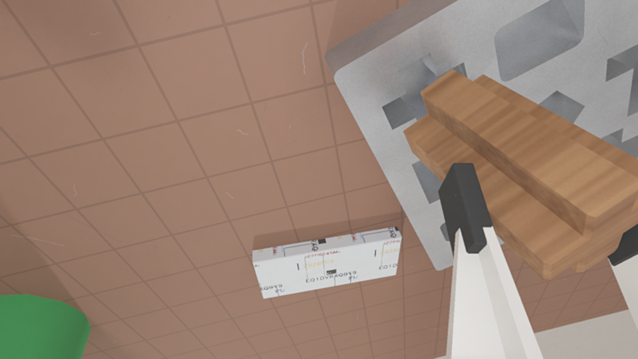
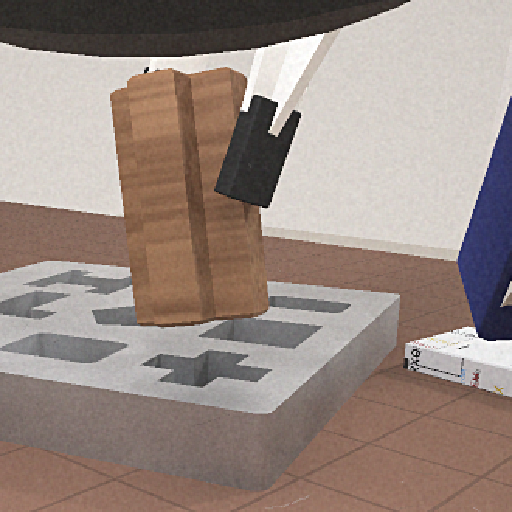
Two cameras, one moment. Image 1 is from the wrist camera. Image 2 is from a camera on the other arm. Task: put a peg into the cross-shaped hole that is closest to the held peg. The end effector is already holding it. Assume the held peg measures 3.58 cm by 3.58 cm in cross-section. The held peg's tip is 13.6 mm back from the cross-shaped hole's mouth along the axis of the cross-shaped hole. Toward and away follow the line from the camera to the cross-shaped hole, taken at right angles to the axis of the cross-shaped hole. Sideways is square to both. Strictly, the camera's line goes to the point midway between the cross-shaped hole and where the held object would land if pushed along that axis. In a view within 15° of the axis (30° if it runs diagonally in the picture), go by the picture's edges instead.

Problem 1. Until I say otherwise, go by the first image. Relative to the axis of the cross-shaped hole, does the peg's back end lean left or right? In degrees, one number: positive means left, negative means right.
-8.3
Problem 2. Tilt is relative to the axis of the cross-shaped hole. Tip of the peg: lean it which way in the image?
Right
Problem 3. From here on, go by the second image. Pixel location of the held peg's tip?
(203,320)
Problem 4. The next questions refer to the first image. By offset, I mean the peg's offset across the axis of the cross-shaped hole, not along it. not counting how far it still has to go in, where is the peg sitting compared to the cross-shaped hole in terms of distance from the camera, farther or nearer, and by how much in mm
farther, 1.2 mm
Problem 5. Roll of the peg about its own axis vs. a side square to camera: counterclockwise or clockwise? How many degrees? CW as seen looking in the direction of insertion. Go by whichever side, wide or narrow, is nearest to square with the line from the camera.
Clockwise, 23.5°
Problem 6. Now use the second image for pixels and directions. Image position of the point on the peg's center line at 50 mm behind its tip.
(184,142)
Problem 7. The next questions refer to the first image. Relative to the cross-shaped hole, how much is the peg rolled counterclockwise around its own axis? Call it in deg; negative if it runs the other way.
1.5
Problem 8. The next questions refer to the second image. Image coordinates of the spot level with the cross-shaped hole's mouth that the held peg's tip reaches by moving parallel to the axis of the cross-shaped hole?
(202,365)
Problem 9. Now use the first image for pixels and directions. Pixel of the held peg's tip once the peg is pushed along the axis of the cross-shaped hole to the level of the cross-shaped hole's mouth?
(429,97)
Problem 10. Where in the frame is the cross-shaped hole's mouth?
(426,97)
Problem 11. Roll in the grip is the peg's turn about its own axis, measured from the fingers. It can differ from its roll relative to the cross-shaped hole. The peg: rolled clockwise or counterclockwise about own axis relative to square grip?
Counterclockwise
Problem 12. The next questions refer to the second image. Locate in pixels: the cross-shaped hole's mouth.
(205,367)
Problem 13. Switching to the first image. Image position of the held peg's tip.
(444,113)
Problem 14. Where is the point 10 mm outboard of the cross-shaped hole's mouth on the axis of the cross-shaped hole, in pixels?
(436,109)
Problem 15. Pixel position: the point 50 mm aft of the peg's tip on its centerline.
(552,194)
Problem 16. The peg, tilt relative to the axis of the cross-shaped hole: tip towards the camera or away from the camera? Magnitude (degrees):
Towards, 8.9°
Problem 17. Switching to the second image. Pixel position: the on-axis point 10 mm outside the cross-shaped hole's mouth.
(206,333)
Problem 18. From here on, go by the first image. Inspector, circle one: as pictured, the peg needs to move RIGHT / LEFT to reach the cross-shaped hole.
Left
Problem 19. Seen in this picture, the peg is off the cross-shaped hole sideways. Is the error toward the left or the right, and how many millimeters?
Toward the right, 1.1 mm
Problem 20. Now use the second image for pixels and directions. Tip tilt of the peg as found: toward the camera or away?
As found, the tip is tilted 9.7° toward the camera.
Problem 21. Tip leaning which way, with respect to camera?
Toward the camera.
